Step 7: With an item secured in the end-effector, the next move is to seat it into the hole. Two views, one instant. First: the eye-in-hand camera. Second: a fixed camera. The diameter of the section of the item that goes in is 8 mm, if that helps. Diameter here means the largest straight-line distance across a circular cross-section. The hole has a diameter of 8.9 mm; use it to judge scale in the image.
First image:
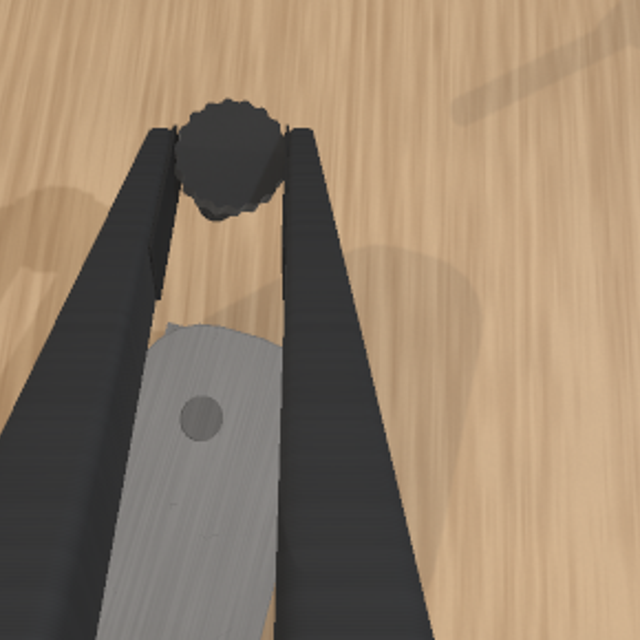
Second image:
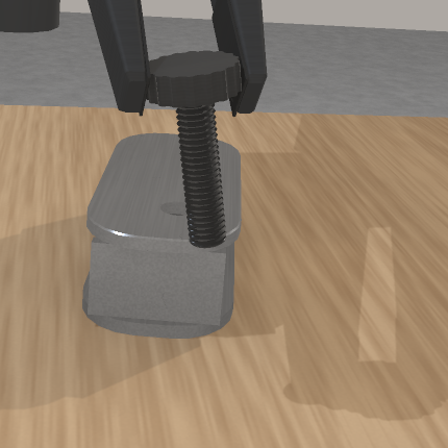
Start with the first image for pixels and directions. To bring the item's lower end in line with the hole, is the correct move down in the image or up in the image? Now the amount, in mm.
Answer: Down, 42.0 mm
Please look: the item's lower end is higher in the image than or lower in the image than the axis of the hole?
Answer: Higher
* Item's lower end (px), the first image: (216, 203)
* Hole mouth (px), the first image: (201, 418)
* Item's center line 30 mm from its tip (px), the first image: (228, 165)
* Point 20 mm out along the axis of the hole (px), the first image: (188, 419)
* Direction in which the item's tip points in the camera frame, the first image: [-0.17, 0.33, 0.93]
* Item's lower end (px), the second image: (208, 239)
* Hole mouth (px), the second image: (177, 208)
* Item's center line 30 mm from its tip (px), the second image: (194, 102)
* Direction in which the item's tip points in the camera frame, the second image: [0.08, 0.97, 0.24]
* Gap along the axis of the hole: 11.3 mm
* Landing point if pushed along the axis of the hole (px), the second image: (203, 289)
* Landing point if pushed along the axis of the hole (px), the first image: (221, 215)
